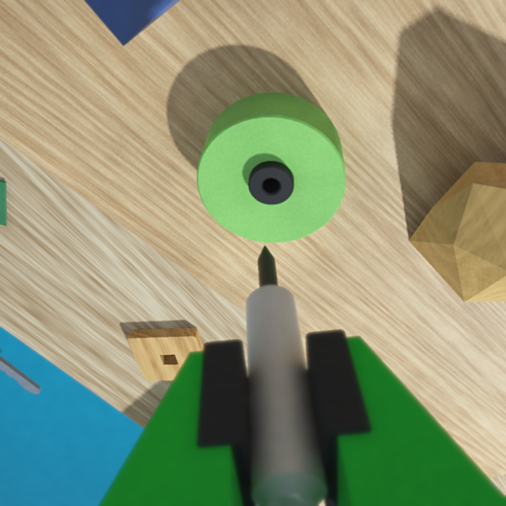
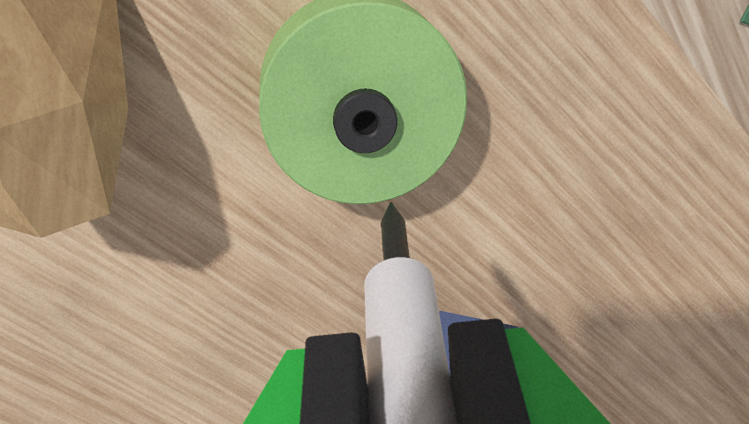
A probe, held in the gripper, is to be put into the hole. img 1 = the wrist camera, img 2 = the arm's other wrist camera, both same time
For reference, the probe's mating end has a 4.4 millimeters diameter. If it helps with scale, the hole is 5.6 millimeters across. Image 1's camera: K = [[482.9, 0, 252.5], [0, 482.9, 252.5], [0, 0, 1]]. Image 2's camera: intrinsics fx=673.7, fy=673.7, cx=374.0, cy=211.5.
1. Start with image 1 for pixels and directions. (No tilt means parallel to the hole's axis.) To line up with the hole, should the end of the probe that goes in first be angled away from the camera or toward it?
toward
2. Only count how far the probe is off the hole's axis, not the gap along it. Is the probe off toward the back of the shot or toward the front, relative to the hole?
Toward the front
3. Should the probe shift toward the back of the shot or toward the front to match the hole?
Toward the back
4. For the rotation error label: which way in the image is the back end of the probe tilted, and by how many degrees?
Right, 5.8°
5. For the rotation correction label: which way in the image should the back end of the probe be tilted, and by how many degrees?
Left, 5.8°
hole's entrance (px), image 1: [270, 186]
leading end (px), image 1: [264, 246]
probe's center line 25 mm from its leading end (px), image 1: [271, 310]
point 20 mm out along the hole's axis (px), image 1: [267, 224]
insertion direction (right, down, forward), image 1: [0.07, -0.65, 0.76]
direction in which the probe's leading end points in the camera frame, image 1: [-0.03, -0.55, 0.83]
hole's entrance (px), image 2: [366, 124]
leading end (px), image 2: [391, 203]
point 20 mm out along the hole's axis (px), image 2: [379, 157]
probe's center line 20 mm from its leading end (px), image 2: [397, 272]
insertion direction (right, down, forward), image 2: [-0.14, -0.45, 0.88]
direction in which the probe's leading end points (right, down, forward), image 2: [-0.03, -0.55, 0.83]
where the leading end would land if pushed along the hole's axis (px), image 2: [366, 138]
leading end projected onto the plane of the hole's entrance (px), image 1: [270, 177]
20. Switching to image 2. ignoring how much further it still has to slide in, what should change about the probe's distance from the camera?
make it closer
